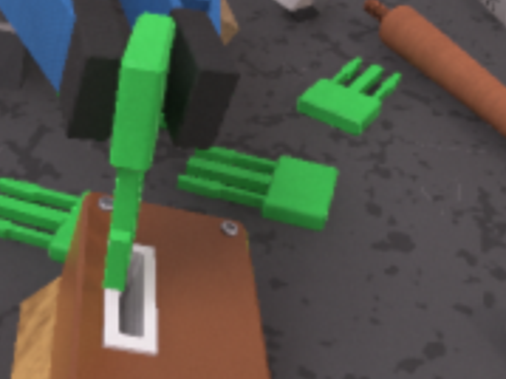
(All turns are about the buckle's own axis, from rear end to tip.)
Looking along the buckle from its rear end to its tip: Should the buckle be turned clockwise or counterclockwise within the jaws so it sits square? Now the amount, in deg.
19° counterclockwise
